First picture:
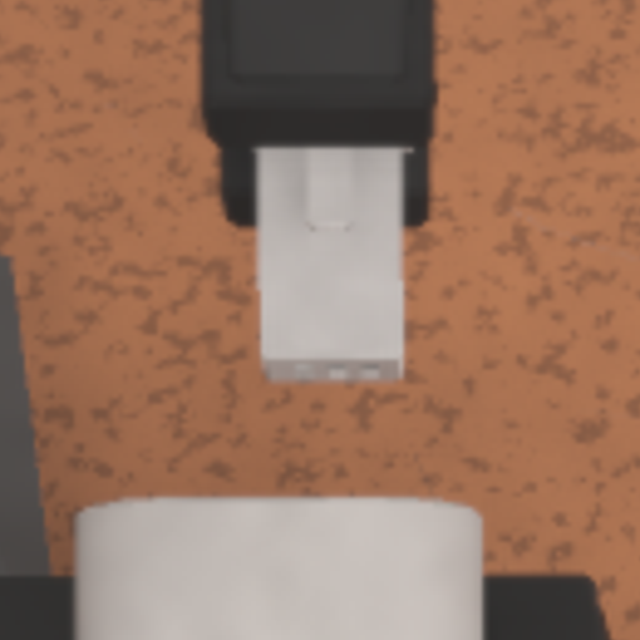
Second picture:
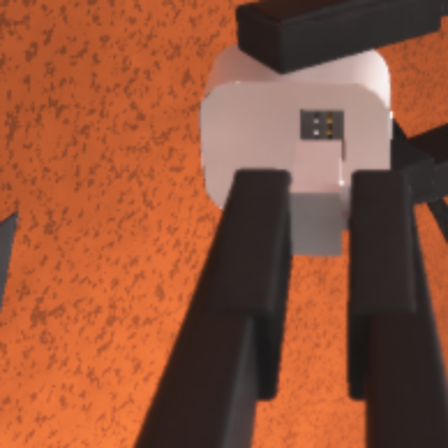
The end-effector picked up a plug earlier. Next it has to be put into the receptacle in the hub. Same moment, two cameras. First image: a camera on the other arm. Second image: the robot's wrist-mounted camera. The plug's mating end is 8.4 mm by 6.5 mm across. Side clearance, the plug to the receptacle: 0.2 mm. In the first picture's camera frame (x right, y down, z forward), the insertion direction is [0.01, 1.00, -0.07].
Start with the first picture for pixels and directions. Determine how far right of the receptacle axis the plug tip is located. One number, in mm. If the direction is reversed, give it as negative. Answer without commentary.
0

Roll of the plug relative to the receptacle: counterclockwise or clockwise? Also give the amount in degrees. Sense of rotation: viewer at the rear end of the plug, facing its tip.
0°

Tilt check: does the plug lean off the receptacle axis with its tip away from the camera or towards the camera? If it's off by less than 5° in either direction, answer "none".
none
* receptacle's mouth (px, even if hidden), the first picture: [333, 527]
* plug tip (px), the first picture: [332, 370]
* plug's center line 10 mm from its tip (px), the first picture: [331, 208]
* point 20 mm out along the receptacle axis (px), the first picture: [331, 202]
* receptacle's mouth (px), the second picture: [322, 135]
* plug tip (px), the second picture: [320, 165]
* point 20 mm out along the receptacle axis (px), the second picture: [317, 201]
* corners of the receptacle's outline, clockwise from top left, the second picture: [299, 109], [344, 110], [344, 160], [301, 160]
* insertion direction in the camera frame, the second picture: [-0.02, -0.54, 0.84]
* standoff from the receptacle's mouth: 10 mm
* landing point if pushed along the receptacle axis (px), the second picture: [322, 135]
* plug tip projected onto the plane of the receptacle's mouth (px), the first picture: [333, 527]
